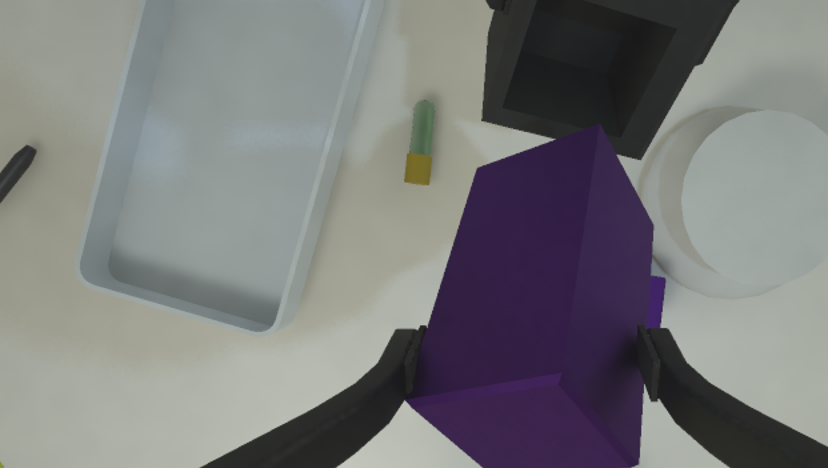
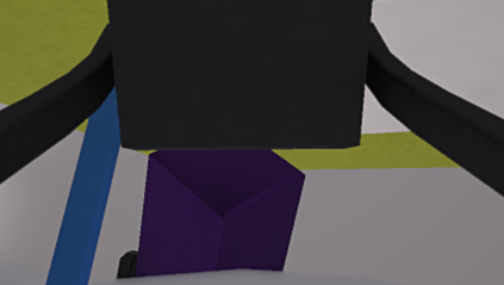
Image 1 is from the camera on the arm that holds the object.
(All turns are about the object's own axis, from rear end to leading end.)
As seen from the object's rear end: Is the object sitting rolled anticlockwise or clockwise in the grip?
Anticlockwise
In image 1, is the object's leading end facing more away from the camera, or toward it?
Away
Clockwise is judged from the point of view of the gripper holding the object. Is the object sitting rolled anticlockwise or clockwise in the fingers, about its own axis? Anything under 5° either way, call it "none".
Anticlockwise
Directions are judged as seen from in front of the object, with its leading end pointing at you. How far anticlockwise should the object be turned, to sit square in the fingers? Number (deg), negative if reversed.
+29.0
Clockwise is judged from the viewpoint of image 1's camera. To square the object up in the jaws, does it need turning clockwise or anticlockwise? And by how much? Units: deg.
Clockwise, 29.0°
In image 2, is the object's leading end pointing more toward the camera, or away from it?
Toward
